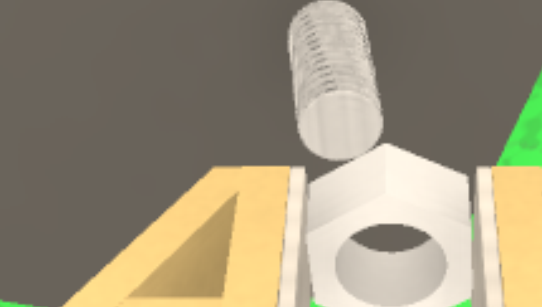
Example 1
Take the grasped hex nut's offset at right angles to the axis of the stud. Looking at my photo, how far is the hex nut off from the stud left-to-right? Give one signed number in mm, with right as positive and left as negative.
+2.3 mm

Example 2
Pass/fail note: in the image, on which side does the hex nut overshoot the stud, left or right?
Right

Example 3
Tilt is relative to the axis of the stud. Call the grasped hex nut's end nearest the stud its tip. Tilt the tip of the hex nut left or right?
Left
